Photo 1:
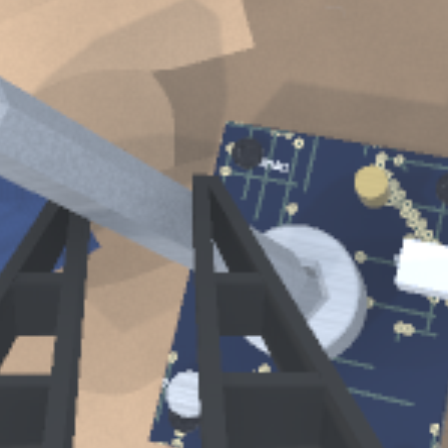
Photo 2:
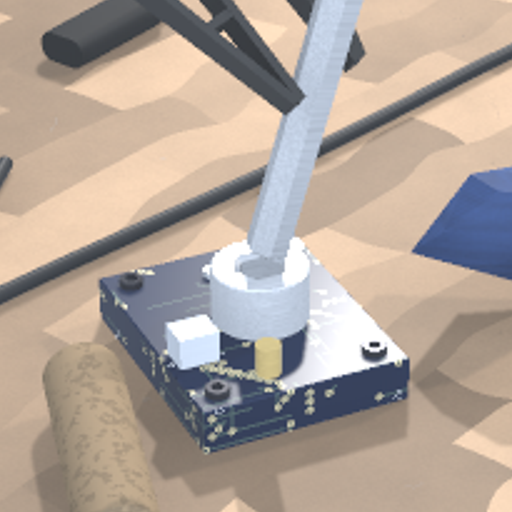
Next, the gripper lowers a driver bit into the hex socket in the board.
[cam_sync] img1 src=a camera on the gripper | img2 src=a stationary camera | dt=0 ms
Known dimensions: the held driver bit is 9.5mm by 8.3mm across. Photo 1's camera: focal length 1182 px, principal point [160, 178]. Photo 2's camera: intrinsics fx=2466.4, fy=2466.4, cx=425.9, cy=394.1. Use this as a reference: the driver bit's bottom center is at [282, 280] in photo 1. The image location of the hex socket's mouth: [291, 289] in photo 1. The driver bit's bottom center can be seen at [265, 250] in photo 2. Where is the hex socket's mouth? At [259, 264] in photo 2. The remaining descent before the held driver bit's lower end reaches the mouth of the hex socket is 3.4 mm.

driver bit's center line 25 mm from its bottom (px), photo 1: [203, 237]
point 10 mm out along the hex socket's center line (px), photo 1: [281, 278]
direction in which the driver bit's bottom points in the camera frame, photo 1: [0.52, 0.31, 0.80]
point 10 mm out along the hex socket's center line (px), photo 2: [259, 223]
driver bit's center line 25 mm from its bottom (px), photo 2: [296, 144]
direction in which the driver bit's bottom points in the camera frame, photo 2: [-0.29, 0.85, 0.43]
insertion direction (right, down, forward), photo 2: [-0.02, 0.82, 0.57]
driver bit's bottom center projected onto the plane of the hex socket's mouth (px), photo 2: [266, 264]
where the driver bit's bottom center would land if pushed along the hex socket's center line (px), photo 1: [285, 284]
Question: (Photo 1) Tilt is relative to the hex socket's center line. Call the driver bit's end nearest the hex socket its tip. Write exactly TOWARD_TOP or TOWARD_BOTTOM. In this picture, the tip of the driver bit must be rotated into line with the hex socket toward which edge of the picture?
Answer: TOWARD_TOP
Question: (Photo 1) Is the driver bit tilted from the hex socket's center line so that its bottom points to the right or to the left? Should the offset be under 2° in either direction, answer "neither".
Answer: right
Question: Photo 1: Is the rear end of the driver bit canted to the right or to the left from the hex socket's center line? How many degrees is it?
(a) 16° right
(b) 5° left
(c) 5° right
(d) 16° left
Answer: d
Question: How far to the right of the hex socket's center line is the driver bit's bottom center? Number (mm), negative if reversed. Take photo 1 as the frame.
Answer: -1.0
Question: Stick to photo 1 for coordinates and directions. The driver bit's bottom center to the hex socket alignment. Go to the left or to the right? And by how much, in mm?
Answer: 1.0 mm right
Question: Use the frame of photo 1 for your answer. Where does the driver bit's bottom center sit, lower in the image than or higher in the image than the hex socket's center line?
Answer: higher
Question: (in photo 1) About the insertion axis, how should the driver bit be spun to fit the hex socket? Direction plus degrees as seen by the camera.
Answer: CW 14°
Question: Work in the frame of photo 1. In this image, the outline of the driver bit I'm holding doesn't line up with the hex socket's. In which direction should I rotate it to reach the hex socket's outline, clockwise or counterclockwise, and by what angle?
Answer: Clockwise, 14°.
